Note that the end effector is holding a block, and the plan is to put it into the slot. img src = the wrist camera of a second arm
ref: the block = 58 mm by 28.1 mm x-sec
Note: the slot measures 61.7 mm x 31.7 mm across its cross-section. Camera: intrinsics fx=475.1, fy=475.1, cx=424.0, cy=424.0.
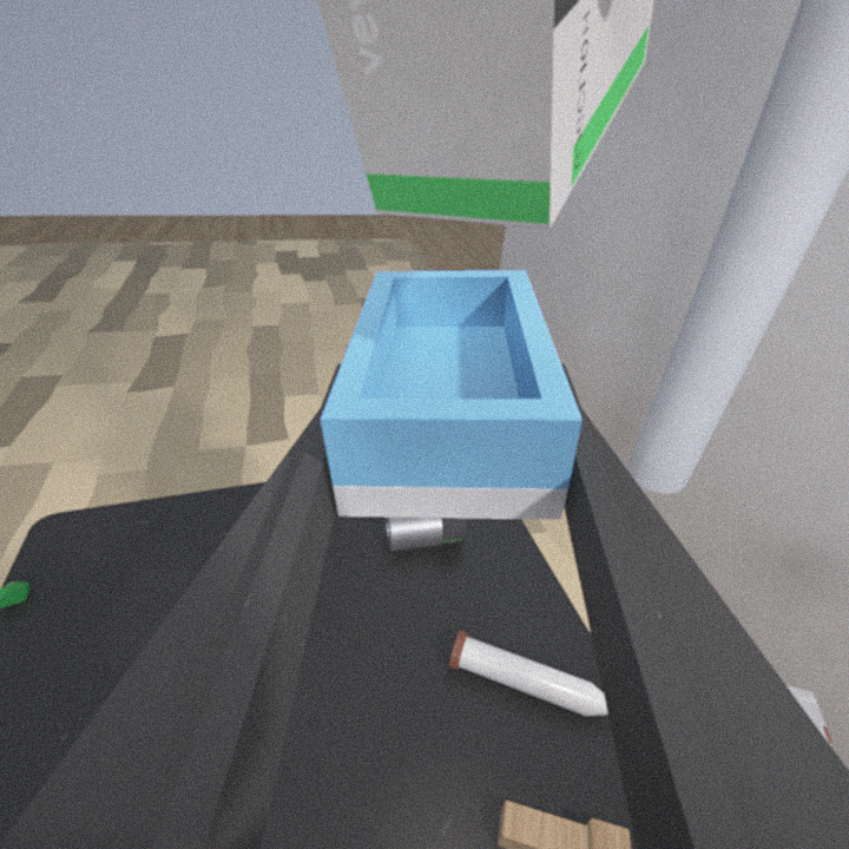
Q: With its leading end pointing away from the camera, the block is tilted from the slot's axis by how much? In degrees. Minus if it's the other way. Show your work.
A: If it were straight, the block would be seen about 85° from end-on
It's seen about 68° from end-on
Its tail end leans 85 - 68 = 17° closer to the camera, so its leading end points farther from the camera
=> 17
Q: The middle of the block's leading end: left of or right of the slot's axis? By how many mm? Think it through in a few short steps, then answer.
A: Leading end at x=524, y=131, slot at x=449, y=323
Gap along the axis ≈ 36.8 mm
Pushed straight in, it lands at x=507, y=325
Its miss has a component of 57.9 px right
Scale that way ≈ 4.49 px/mm
Offset = 57.9 / 4.49 = 12.9 mm
=> Right, 12.9 mm
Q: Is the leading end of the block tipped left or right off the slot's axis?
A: Right
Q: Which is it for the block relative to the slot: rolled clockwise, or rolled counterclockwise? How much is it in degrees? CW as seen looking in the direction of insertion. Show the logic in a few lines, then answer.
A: Across its leading end, its midline runs from x=452, y=131 to x=605, y=131
Matched to the slot, that would run from x=445, y=147 to x=606, y=115
So it's rolled about 26° clockwise
=> Clockwise, 26°
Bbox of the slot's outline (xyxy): [358, 276, 542, 399]
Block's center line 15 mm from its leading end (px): x=521, y=25
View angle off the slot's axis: 66°
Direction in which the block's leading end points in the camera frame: [0.19, 0.60, 0.77]
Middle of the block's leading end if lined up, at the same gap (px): x=451, y=133
